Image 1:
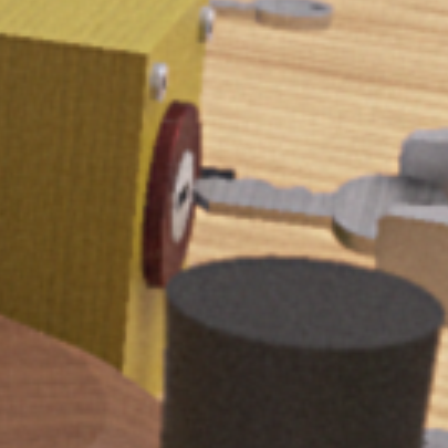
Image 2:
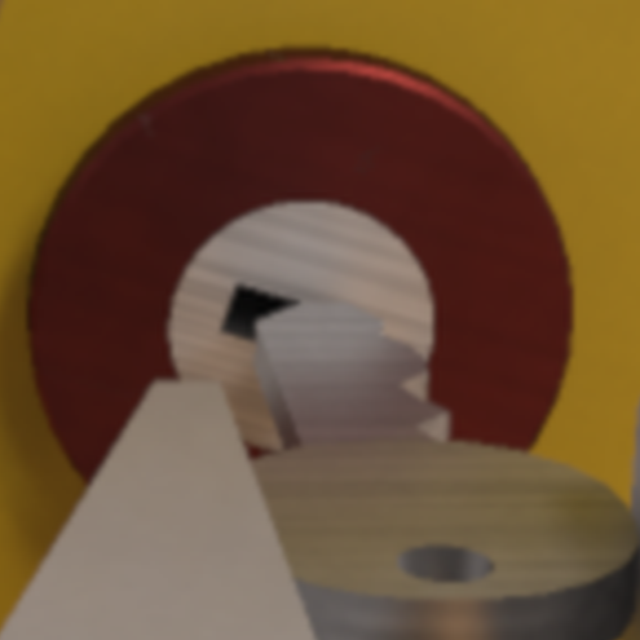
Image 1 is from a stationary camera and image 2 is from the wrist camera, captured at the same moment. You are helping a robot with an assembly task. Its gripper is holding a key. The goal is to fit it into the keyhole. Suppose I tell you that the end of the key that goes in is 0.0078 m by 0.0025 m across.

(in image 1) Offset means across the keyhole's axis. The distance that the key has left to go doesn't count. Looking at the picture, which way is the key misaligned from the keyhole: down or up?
Up

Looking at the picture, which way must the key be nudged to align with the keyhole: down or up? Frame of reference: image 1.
Down

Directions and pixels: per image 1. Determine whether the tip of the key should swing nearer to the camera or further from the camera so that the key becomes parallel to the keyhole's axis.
Further

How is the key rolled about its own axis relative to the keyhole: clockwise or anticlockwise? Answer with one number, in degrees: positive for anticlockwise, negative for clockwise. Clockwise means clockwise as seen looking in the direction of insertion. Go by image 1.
17

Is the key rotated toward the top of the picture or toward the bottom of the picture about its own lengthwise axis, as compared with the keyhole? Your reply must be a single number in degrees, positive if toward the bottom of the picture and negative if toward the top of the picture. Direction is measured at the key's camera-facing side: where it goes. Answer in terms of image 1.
17
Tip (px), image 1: [193, 191]
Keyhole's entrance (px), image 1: [182, 196]
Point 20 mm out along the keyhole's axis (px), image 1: [310, 215]
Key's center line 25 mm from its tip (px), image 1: [355, 212]
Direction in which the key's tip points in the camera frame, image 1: [-0.98, -0.14, 0.11]
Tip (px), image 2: [323, 325]
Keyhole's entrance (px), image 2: [301, 328]
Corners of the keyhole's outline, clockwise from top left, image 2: [236, 282], [384, 325], [366, 374], [218, 332]
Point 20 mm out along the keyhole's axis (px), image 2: [341, 463]
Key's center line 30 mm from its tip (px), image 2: [419, 548]
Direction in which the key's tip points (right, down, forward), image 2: [-0.03, -0.35, 0.93]
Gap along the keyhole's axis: 1.5 mm
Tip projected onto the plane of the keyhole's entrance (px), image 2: [320, 316]
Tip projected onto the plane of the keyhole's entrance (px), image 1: [183, 189]
